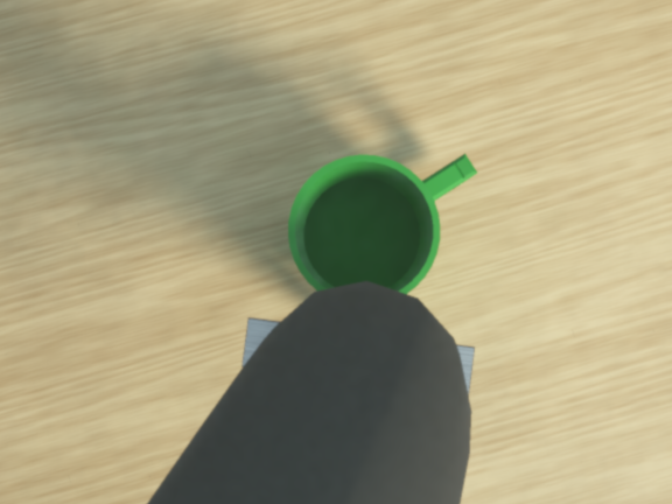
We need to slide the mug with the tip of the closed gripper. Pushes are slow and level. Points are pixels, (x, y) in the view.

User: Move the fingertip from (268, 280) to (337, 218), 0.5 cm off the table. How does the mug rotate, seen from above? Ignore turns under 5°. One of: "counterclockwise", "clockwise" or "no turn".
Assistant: clockwise
